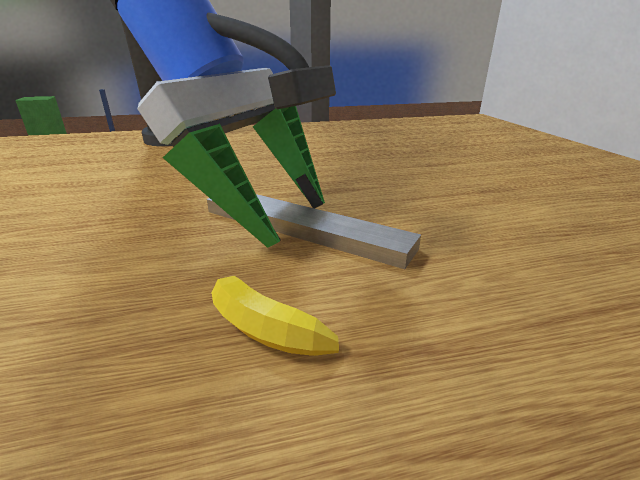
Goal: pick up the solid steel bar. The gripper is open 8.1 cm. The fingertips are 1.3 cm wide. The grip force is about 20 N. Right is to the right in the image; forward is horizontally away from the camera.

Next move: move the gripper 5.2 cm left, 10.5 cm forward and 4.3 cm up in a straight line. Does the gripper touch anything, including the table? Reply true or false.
false
